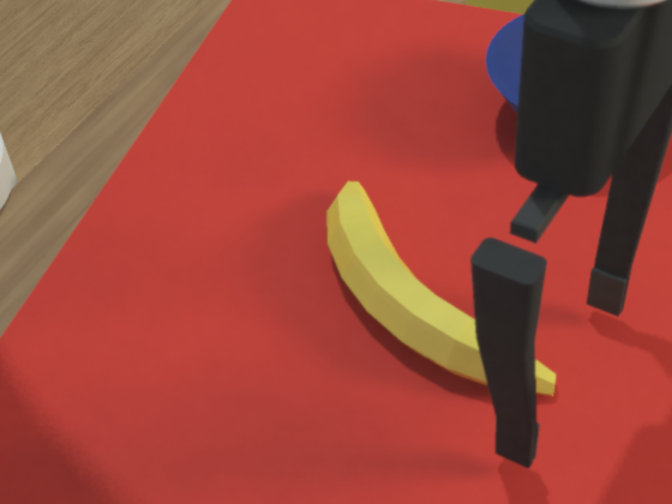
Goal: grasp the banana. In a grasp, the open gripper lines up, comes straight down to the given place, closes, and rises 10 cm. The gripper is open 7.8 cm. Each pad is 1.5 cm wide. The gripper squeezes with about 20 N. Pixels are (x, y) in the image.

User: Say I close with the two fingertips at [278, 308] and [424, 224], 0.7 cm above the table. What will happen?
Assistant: It's held firmly, and lifts cleanly.
